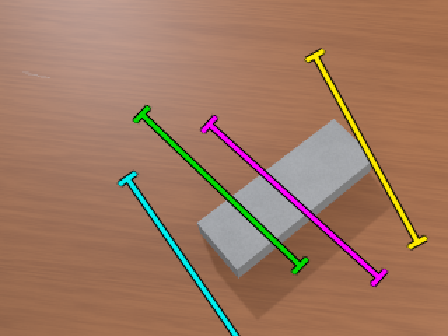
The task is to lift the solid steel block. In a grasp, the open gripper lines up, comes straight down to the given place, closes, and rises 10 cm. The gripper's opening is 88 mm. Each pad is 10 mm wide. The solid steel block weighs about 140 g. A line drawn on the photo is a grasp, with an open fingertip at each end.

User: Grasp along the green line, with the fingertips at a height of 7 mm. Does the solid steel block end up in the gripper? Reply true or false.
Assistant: true
